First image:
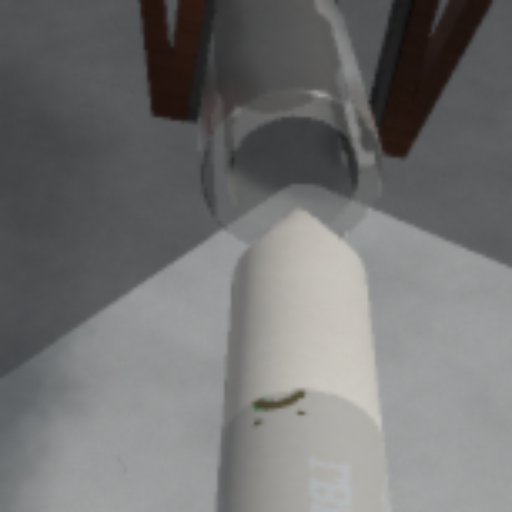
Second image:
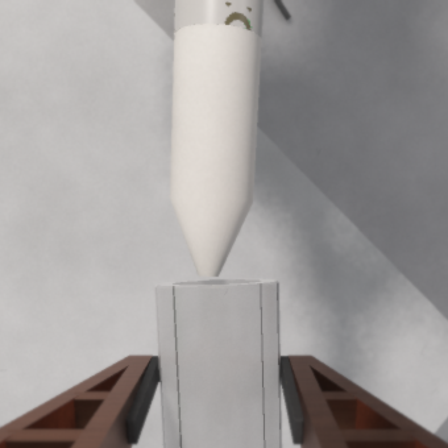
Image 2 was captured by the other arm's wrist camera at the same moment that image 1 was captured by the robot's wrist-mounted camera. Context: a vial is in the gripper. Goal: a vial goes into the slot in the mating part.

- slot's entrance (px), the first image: (293, 177)
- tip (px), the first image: (298, 223)
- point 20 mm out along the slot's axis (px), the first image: (307, 263)
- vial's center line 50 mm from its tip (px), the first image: (302, 486)
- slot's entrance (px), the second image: (216, 282)
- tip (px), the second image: (208, 275)
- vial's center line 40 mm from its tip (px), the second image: (216, 67)
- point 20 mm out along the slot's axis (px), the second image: (213, 176)
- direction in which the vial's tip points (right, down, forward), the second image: [-0.05, 0.98, 0.17]
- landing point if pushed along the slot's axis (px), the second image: (208, 280)
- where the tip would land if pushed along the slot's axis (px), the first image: (297, 219)

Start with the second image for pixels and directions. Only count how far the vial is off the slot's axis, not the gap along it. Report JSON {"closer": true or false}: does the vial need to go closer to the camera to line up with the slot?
{"closer": true}

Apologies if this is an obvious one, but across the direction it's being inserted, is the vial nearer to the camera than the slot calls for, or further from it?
further

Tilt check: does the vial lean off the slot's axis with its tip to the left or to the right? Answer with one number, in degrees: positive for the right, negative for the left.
-5

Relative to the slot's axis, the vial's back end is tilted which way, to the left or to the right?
right

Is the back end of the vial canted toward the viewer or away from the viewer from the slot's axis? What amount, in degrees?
toward, 1°

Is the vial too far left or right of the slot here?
left

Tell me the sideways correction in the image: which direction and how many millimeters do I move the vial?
Right, 2 mm
